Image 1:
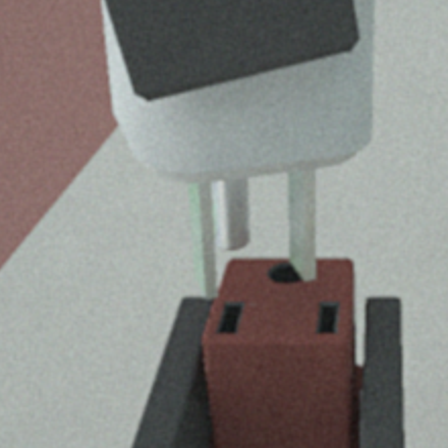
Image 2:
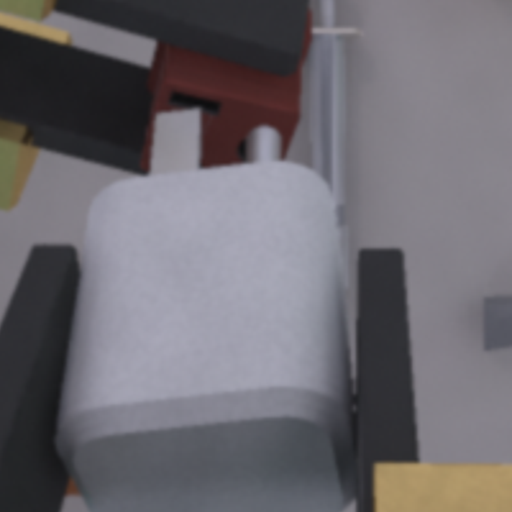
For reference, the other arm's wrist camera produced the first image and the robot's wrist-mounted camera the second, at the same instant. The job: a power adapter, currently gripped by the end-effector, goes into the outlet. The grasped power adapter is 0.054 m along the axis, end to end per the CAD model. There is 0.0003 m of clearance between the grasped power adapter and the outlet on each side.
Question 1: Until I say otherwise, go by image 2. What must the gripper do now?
Swing the power adapter's back end 3° to the left and 2° nearer to the camera, pivoting on its tip. Roll it 24° clockwise, as seen from its back end. Shift the power adapter 1 mm to the left and 5 mm further from the camera. Then guide it straight in.
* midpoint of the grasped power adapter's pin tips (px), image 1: (244, 262)
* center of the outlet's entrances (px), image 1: (283, 295)
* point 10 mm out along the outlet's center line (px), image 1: (279, 231)
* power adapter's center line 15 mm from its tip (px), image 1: (240, 156)
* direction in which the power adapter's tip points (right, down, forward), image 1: [-0.03, 0.92, 0.40]
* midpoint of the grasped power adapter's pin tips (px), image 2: (223, 141)
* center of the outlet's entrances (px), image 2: (219, 142)
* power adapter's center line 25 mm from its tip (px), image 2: (219, 274)
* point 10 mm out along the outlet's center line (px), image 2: (213, 187)
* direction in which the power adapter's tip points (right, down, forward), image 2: [-0.05, -0.67, 0.74]
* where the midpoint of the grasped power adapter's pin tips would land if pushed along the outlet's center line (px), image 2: (226, 118)
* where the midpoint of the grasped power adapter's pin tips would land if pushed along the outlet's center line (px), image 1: (247, 295)
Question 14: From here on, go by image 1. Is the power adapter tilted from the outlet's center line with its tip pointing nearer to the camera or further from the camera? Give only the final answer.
nearer
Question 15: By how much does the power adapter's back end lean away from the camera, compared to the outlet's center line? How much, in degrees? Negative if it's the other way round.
3
